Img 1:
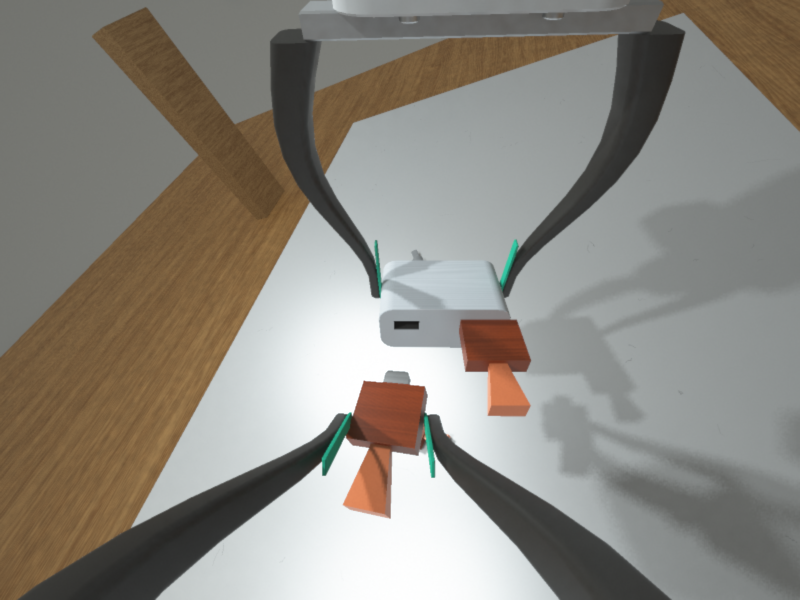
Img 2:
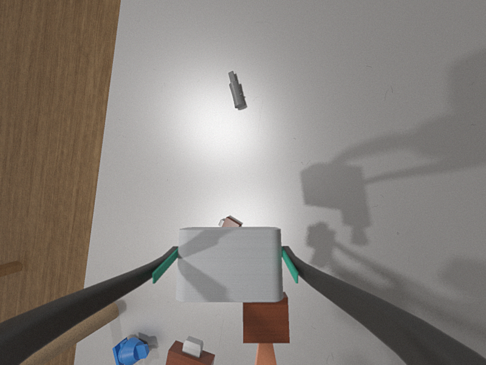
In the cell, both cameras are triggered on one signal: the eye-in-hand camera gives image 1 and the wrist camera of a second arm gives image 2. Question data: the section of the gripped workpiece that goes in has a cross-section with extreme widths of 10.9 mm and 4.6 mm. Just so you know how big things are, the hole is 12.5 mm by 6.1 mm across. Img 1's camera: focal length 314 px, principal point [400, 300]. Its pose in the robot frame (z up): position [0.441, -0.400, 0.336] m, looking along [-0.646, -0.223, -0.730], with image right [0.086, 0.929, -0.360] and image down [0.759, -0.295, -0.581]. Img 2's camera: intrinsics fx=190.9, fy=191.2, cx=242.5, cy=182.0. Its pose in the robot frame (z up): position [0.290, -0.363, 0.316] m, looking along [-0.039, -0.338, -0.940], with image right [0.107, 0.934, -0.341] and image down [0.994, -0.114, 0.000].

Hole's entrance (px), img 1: [406, 325]
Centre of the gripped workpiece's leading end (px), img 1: [398, 372]
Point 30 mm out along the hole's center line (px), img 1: [406, 377]
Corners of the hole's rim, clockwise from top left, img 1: [393, 320], [419, 320], [419, 329], [394, 329]
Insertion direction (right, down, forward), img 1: [0.02, -0.67, 0.74]
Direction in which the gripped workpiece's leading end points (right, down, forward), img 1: [0.20, -0.74, 0.64]
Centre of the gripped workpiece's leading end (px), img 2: [194, 340]
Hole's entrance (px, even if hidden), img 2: [200, 294]
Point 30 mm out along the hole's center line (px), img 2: [198, 349]
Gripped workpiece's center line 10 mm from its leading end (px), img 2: [191, 357]
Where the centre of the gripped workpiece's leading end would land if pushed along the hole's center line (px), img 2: [196, 293]
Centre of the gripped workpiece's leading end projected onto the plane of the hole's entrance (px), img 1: [400, 328]

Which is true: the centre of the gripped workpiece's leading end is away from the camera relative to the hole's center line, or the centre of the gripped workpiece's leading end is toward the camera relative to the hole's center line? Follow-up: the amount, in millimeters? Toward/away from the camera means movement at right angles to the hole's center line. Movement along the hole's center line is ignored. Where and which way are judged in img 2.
Away, 2.9 mm

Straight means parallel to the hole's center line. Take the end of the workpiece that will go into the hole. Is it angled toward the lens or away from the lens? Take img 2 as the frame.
Toward the lens

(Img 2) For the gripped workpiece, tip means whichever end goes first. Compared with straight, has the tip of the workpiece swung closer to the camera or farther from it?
closer

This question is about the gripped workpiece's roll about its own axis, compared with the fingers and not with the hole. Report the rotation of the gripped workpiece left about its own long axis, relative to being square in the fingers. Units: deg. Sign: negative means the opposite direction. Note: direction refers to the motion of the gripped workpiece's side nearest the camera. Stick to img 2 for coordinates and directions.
11

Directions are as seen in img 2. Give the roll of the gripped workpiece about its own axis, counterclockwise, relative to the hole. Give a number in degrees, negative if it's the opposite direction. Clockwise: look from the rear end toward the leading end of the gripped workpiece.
10

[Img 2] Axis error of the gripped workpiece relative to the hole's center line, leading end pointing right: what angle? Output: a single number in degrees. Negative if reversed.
9

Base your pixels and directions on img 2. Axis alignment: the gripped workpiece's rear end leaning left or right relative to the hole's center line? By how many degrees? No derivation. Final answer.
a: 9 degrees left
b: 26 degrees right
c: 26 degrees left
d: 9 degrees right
a

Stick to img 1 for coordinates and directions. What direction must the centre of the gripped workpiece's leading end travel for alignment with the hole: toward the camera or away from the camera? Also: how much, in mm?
Toward, 2.3 mm

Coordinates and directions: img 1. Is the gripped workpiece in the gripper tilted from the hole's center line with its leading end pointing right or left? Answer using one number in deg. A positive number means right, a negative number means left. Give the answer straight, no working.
10
